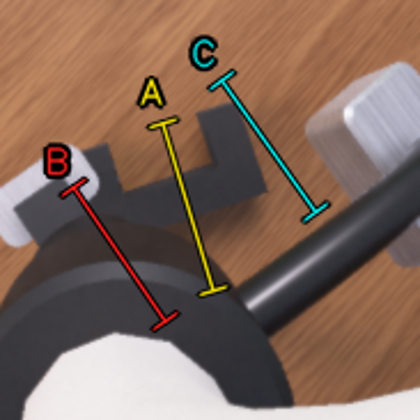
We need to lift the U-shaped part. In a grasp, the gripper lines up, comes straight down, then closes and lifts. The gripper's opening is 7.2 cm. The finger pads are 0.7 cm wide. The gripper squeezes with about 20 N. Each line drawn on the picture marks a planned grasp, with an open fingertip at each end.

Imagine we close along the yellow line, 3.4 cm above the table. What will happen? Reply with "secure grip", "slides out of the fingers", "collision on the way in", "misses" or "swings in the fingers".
misses
